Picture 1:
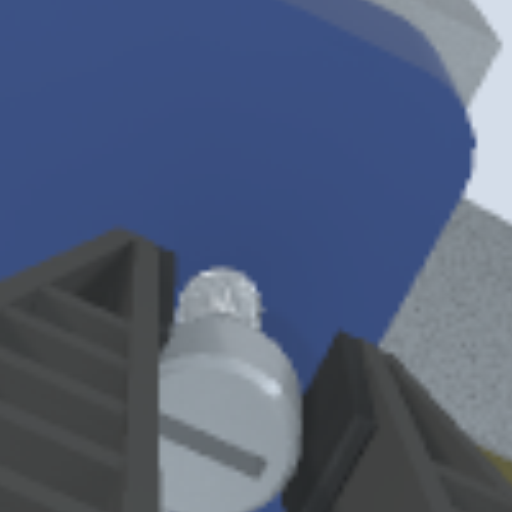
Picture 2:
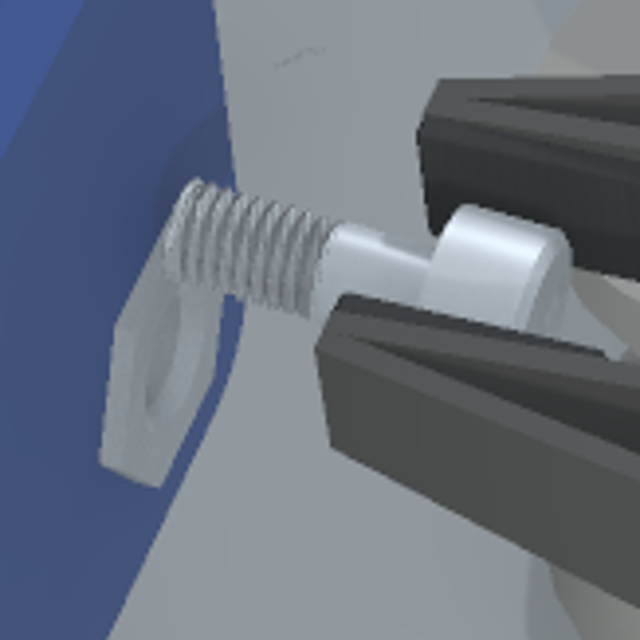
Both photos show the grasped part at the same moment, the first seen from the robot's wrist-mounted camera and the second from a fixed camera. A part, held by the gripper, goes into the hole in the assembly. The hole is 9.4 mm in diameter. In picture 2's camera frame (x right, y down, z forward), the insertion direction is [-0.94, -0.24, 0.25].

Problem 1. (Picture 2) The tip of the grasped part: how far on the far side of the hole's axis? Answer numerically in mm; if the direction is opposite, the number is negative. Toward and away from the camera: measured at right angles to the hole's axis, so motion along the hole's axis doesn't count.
-11.4
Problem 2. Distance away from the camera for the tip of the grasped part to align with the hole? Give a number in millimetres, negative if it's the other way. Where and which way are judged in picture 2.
11.4
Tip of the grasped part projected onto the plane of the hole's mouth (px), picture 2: [163, 224]
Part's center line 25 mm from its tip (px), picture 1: [207, 426]
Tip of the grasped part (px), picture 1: [220, 305]
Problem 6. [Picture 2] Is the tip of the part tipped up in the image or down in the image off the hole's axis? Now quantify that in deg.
Up, 1.9°
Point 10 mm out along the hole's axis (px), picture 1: [140, 466]
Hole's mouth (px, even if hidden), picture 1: [146, 422]
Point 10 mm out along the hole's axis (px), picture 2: [299, 387]
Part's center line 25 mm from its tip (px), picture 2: [499, 321]
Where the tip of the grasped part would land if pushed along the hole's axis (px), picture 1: [220, 300]
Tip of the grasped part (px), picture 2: [180, 228]
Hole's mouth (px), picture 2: [176, 355]
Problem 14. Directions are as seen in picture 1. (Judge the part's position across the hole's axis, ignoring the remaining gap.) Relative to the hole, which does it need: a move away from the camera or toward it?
away
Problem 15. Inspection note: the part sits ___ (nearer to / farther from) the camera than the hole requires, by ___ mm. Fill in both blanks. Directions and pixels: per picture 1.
Nearer to, 13.4 mm
